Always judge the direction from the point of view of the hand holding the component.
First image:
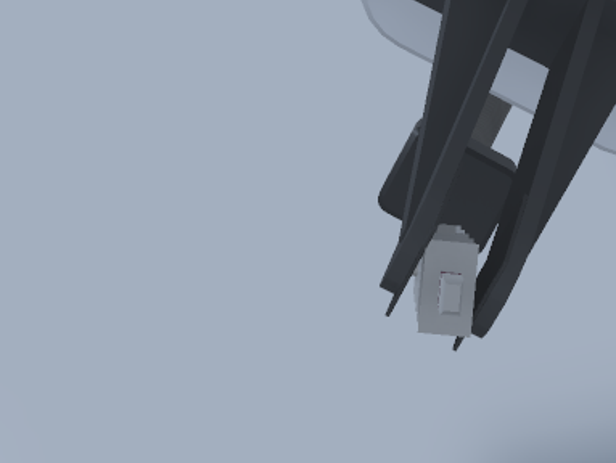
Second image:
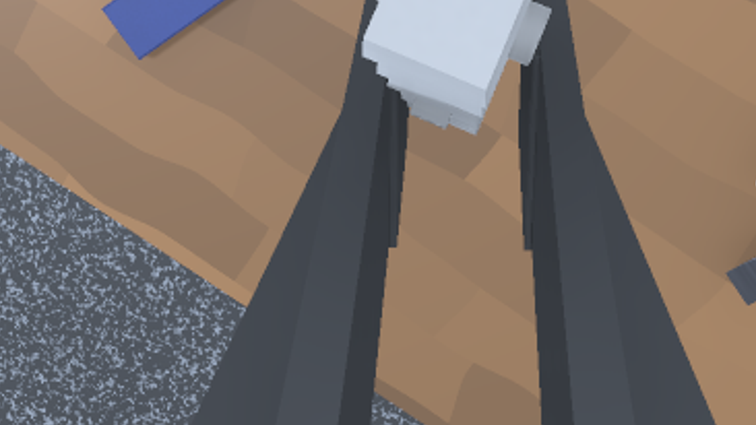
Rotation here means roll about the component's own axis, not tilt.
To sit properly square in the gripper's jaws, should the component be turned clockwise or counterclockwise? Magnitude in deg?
counterclockwise, 21°
